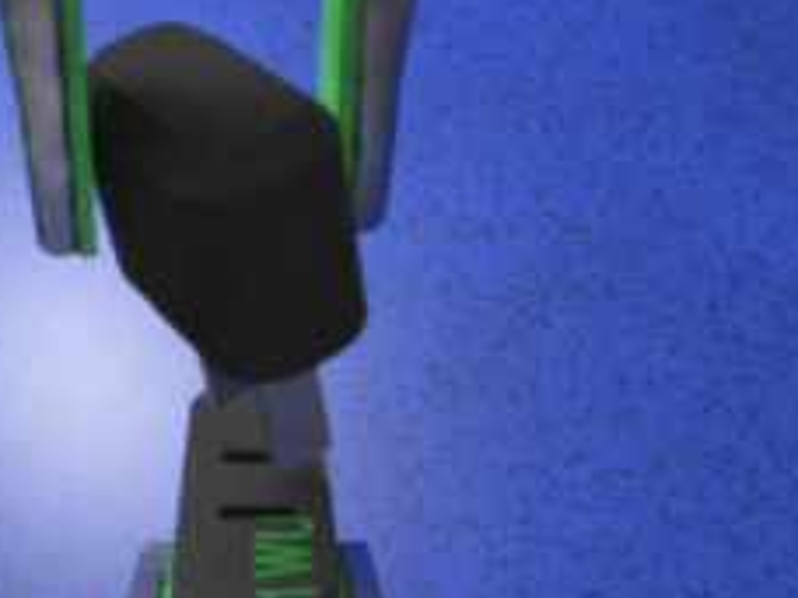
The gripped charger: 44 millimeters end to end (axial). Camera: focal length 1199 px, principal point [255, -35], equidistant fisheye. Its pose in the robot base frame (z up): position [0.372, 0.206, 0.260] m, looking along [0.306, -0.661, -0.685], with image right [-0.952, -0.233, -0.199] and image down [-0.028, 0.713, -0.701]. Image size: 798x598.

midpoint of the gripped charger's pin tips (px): [270, 425]
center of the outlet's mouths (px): [257, 482]
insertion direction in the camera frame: [0.00, 1.00, 0.09]
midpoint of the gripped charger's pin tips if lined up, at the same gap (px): [257, 413]
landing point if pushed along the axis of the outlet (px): [269, 495]

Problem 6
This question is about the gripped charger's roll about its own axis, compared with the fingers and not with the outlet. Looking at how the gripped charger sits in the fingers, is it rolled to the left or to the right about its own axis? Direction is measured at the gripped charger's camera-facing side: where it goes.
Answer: right

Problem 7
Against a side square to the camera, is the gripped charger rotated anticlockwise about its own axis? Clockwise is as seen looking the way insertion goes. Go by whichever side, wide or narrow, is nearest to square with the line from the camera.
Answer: yes

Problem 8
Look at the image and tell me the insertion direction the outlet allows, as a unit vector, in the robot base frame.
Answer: [0.00, 0.65, -0.76]

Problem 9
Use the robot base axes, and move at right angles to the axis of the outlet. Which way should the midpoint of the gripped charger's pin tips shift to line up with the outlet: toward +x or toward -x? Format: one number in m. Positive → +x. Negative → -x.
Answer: 0.002

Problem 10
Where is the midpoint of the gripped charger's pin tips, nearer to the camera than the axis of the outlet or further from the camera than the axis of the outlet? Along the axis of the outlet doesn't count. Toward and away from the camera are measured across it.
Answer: nearer

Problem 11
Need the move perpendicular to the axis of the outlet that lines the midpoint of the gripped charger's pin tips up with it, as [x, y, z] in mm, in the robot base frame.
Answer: [2.2, -1.9, -1.7]

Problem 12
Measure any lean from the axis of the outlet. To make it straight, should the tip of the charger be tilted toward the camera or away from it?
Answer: The tip should be tilted 20° toward the camera.

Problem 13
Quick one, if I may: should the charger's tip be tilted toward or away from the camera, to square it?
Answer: Toward

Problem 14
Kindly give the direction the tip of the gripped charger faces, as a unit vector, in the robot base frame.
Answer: [-0.05, 0.32, -0.95]

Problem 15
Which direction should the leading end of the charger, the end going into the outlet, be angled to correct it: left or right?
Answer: left

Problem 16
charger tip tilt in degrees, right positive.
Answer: 9

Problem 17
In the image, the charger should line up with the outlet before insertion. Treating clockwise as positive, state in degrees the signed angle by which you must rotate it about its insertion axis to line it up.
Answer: +31°

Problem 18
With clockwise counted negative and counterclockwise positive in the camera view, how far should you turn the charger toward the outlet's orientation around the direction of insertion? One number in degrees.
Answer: -31°
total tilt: 22°
